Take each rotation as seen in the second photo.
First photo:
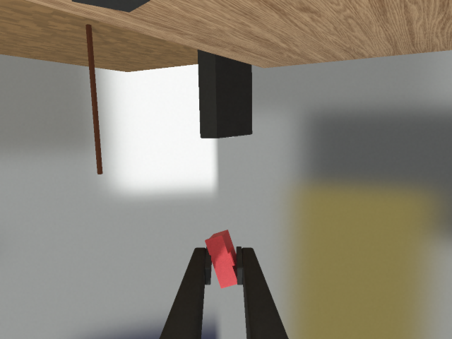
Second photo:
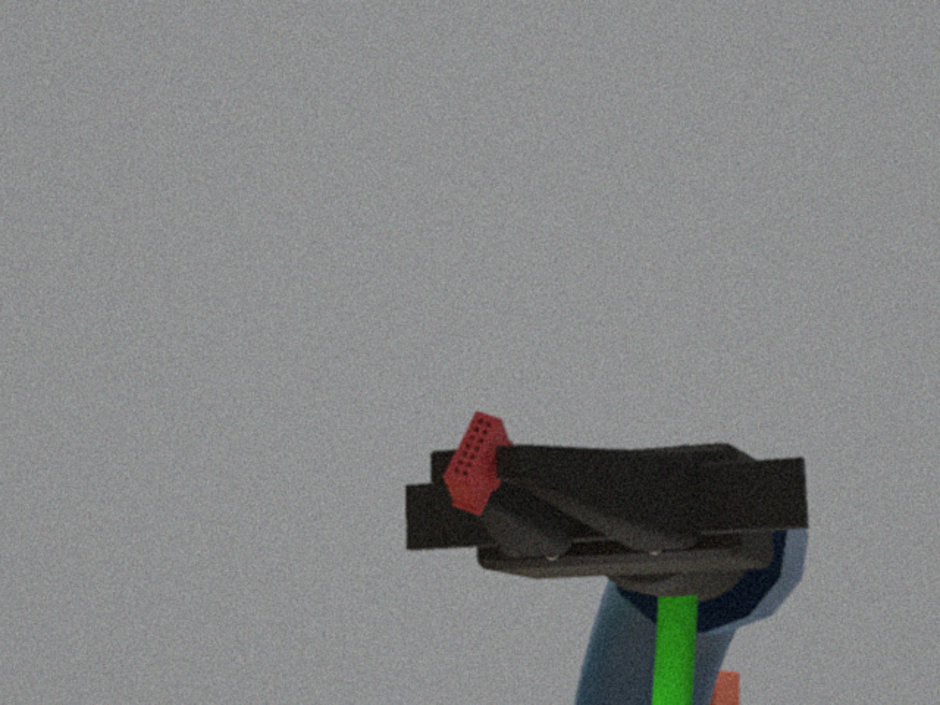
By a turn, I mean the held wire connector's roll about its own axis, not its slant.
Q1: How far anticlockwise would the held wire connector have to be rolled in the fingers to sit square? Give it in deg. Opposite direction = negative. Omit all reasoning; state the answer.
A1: 19
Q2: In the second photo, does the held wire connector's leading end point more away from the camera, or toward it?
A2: Toward
